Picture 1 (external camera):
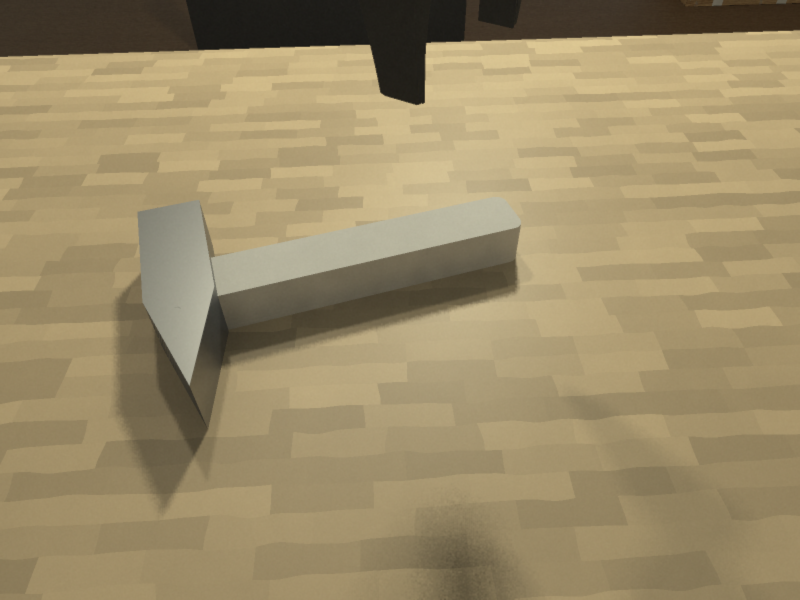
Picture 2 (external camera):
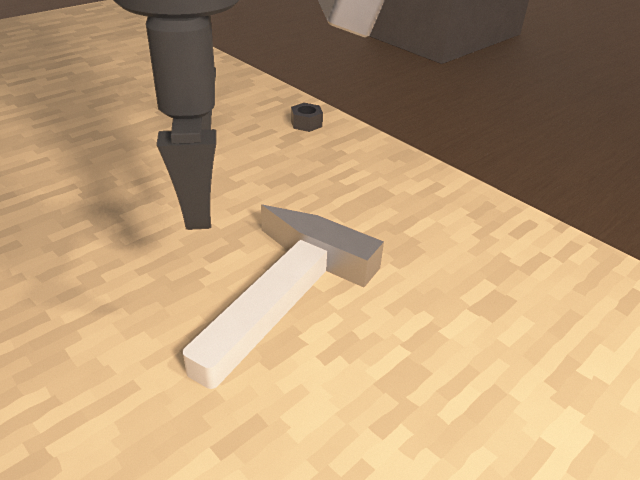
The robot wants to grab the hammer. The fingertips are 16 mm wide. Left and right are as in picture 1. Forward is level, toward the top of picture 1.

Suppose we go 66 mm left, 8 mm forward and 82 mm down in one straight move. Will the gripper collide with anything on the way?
No
